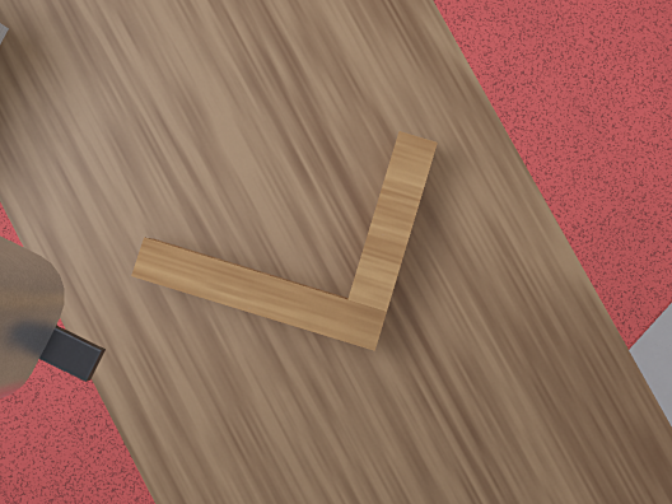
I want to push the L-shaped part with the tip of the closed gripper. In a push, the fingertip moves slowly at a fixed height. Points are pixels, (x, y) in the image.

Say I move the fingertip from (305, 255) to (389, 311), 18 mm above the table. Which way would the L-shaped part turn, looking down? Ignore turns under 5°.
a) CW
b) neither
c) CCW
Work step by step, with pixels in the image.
In the image, it goes mostly right.
The center of mass is at (315, 263).
The push's line passes through the center of mass.
Pushing right, through the center of mass, slides it with almost no turn.
Answer: b
